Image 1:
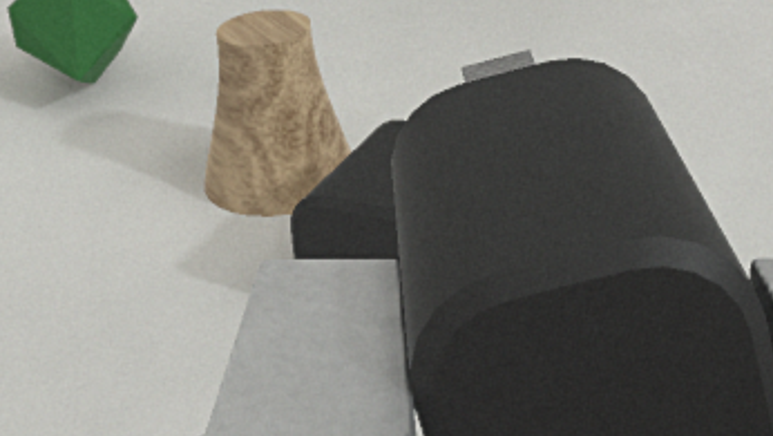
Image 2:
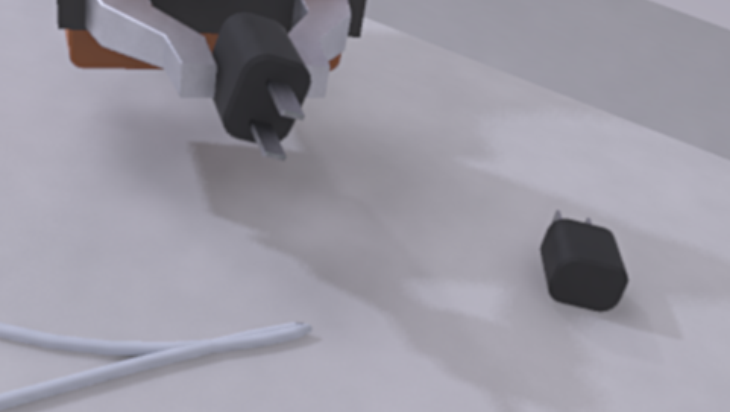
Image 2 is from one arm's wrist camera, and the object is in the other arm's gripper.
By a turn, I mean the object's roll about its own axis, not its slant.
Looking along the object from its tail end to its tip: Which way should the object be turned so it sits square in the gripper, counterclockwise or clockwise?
clockwise
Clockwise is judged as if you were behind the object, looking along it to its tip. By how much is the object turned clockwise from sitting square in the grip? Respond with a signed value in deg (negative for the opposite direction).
-16
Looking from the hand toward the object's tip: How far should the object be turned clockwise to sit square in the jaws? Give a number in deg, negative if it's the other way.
16
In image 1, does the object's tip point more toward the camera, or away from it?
away
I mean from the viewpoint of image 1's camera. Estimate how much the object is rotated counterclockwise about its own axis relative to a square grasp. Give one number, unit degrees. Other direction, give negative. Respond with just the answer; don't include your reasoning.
16
